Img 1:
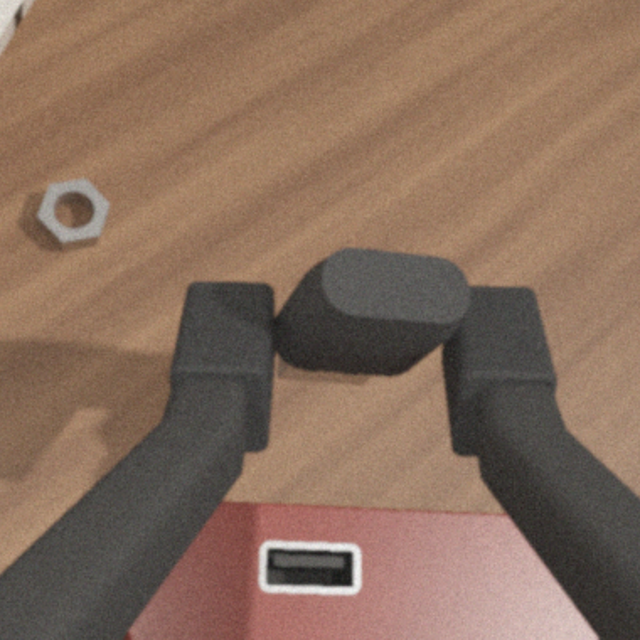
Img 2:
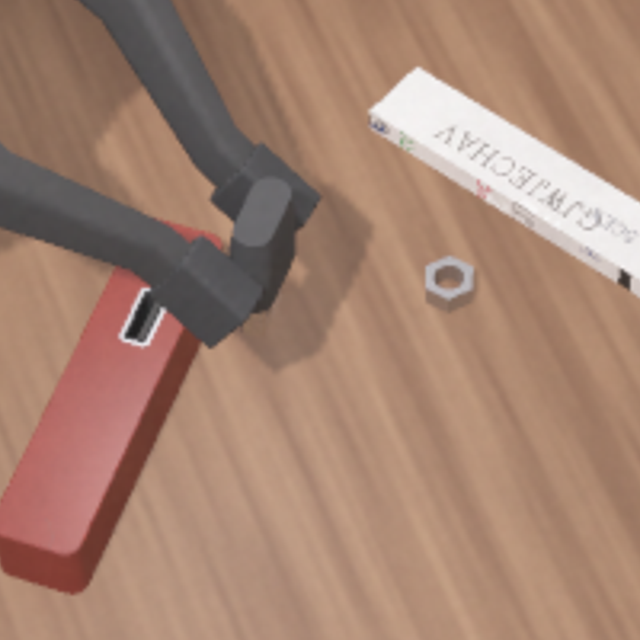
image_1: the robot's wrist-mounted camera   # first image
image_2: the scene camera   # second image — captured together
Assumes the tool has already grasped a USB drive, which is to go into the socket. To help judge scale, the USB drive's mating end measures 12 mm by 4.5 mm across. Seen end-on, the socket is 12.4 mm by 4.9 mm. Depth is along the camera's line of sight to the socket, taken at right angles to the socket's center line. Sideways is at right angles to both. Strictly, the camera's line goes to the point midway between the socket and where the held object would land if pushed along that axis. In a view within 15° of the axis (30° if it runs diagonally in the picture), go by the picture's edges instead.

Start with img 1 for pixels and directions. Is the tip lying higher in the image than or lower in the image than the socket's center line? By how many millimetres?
22 mm higher
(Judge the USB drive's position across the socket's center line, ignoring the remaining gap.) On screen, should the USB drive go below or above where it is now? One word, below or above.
below
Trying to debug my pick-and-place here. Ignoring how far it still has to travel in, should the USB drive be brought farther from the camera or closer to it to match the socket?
Closer
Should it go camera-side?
Yes.
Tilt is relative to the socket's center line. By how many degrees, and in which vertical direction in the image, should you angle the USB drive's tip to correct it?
2° up
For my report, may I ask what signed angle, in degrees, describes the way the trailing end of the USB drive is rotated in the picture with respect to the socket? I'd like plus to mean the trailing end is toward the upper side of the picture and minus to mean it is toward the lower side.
+2°
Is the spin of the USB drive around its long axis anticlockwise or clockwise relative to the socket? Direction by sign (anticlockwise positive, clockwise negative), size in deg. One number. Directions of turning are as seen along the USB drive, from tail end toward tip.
0
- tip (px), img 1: [320, 366]
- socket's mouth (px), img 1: [310, 567]
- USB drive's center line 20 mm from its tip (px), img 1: [363, 320]
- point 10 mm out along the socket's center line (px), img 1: [330, 563]
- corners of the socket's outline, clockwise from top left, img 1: [266, 547], [354, 550], [354, 588], [264, 585]
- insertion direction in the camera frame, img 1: [-0.25, 0.34, 0.91]
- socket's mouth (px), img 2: [145, 316]
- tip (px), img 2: [263, 312]
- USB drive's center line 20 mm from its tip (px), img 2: [262, 251]
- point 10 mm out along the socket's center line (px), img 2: [141, 287]
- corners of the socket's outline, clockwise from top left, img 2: [145, 290], [168, 296], [145, 344], [122, 337]
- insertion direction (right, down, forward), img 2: [0.10, 0.53, 0.84]
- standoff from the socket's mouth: 10 mm
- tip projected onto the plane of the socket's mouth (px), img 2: [265, 343]
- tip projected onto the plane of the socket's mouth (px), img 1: [302, 383]
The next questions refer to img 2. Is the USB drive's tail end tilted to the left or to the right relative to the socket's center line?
right
